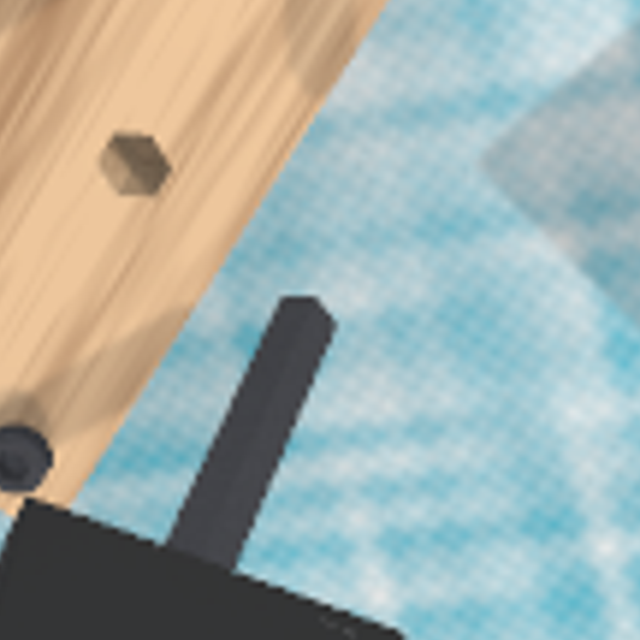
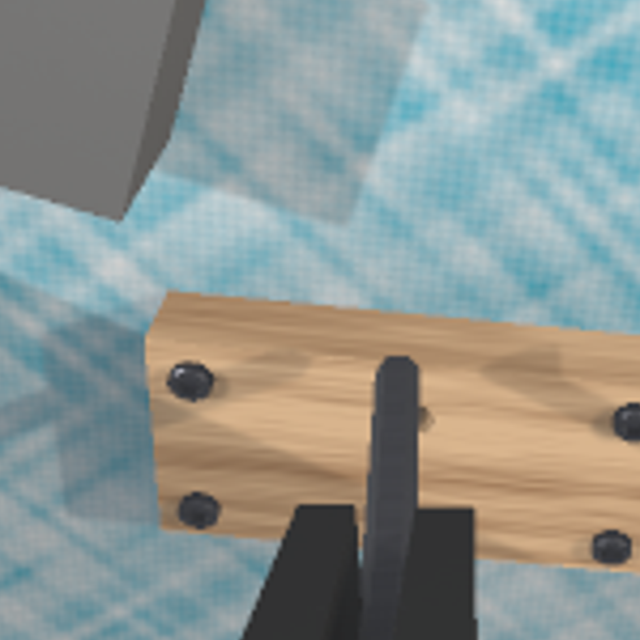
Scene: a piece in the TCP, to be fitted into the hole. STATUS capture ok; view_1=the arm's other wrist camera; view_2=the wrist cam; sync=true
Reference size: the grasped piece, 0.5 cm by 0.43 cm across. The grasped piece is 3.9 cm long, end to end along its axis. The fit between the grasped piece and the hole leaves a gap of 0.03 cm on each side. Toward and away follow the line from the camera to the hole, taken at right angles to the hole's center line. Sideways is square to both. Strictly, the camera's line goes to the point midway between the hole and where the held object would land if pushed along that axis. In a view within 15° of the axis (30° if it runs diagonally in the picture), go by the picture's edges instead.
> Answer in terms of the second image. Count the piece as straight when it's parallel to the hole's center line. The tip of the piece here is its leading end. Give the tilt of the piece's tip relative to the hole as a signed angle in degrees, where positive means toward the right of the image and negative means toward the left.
-7°
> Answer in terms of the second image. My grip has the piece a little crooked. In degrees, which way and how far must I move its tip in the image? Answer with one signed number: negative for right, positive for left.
-7°
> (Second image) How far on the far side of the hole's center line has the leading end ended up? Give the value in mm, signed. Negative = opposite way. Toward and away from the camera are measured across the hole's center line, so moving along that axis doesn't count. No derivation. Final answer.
-15.7
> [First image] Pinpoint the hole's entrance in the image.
(132, 166)
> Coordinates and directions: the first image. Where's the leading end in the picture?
(304, 320)
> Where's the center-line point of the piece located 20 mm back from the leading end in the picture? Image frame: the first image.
(209, 533)
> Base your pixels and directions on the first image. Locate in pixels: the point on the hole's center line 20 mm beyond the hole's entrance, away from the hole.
(34, 317)
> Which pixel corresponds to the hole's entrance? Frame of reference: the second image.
(412, 421)
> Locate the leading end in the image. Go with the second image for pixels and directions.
(397, 368)
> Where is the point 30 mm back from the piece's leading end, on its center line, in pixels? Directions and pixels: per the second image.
(385, 624)
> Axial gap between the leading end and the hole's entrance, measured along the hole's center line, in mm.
7.2 mm
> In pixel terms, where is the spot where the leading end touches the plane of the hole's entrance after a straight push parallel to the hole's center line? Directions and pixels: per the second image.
(407, 323)
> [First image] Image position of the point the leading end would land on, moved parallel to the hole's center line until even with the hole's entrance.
(326, 265)
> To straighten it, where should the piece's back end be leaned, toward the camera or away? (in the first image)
It should be leaned toward the camera.
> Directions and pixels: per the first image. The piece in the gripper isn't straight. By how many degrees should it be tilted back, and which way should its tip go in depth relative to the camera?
7°, tip away from the camera
